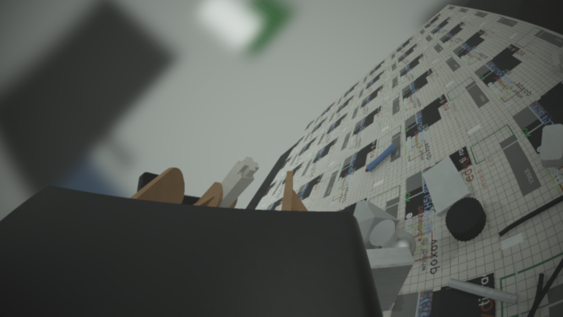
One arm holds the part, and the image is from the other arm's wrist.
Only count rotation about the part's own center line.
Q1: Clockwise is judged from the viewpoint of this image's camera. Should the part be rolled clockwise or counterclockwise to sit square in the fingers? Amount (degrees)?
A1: clockwise, 0.8°
